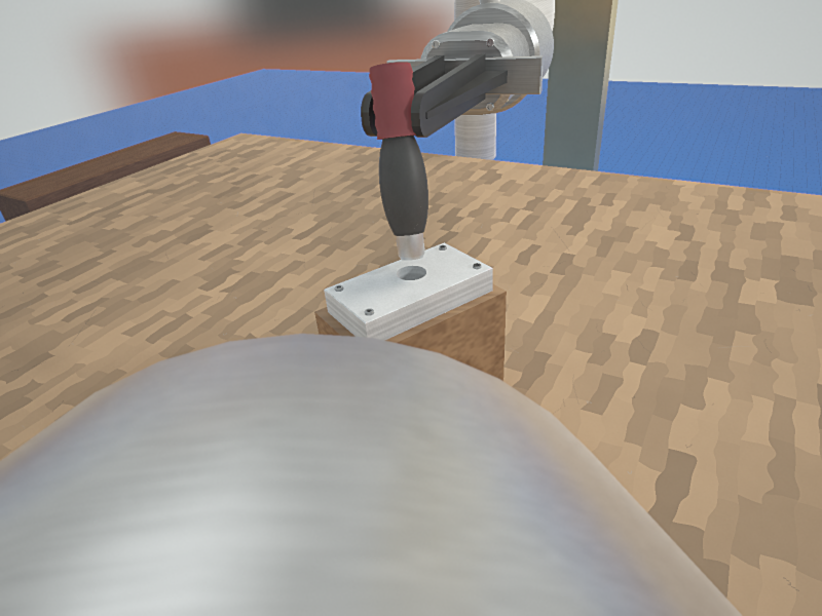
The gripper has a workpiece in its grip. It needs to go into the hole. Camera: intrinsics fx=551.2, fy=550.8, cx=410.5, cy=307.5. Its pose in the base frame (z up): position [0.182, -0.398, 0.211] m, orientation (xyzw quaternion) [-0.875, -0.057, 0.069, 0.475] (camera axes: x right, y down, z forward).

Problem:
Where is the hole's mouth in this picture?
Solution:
(411, 272)
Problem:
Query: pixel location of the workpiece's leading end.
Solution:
(412, 257)
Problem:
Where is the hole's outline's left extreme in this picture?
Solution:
(396, 274)
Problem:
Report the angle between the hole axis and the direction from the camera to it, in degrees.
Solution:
61.1
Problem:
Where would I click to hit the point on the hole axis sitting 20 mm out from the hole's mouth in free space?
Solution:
(408, 236)
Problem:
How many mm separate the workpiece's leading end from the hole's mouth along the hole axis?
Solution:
8.6 mm
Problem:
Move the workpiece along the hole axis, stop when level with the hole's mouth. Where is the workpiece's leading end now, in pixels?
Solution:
(413, 273)
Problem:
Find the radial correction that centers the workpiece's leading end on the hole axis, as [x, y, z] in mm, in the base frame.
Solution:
[-0.9, 0.5, 0.0]
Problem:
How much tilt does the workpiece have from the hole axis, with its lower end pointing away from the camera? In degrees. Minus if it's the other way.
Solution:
-17.1
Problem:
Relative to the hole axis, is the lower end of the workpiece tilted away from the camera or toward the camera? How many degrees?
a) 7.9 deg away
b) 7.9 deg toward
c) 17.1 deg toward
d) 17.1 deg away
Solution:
c
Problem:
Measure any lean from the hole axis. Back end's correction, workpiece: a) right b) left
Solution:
a
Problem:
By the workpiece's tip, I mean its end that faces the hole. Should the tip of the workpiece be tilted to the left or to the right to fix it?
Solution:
The tip should be tilted to the left.
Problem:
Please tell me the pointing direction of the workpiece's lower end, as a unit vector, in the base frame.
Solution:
[0.10, -0.28, -0.95]
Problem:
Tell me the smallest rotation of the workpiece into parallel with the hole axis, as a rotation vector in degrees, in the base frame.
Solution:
[16, 6, 0]
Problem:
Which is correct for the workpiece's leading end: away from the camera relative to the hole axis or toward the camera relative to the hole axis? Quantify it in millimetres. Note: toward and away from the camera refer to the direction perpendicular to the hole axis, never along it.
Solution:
0.7 mm toward
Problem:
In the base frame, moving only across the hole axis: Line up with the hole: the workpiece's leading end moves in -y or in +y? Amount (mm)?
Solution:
0.5 mm +y
